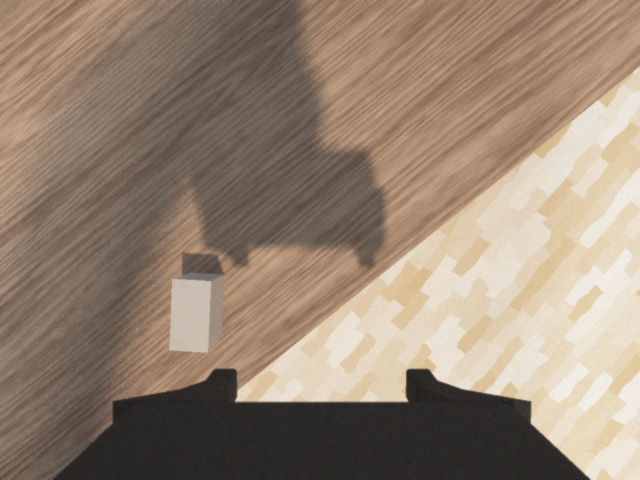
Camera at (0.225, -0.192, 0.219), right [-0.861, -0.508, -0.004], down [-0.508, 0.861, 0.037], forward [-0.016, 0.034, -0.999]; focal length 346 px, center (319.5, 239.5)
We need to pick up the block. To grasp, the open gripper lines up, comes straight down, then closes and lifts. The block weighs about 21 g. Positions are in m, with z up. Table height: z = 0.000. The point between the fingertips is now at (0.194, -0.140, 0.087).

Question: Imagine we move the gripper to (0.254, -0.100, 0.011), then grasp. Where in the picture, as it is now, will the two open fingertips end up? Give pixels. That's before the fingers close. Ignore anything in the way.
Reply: (150, 334) and (257, 334)

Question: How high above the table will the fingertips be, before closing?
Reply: 0.011 m

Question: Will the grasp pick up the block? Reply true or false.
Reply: true
